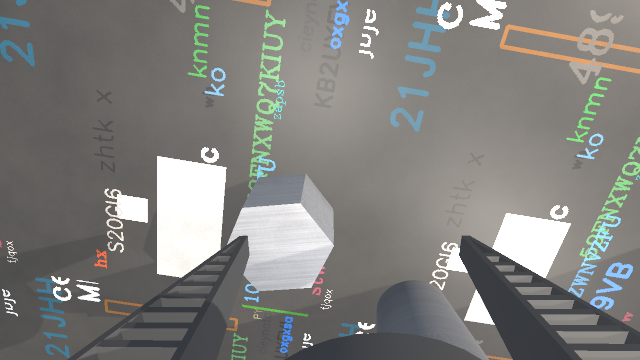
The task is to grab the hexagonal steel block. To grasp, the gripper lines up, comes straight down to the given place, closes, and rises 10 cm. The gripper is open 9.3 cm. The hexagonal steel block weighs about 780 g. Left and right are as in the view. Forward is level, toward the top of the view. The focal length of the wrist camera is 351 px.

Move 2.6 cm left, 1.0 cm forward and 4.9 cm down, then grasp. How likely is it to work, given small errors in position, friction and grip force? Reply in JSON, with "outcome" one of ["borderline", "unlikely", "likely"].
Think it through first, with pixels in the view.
Open fingertips: (220, 184) and (385, 183)
Their height above the table: 2.0 cm
Way in: clear.
The fingers overlap it by 2.5 cm from their tips.
They meet a corner or a slope.
That's too steep for friction to hold.
Answer: {"outcome": "unlikely"}

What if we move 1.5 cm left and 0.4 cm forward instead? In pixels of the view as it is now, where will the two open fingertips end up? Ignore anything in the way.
(215, 236) and (427, 236)

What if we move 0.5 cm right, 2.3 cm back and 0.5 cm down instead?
(265, 281) and (461, 281)

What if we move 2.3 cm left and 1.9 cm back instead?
(201, 280) and (402, 280)

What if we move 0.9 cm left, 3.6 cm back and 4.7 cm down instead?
(254, 256) and (408, 256)

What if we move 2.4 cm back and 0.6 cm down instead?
(255, 280) and (448, 281)

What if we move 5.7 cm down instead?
(268, 195) and (426, 194)

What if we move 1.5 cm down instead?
(255, 228) and (449, 228)

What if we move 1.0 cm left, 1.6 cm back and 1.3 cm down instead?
(237, 259) and (426, 259)
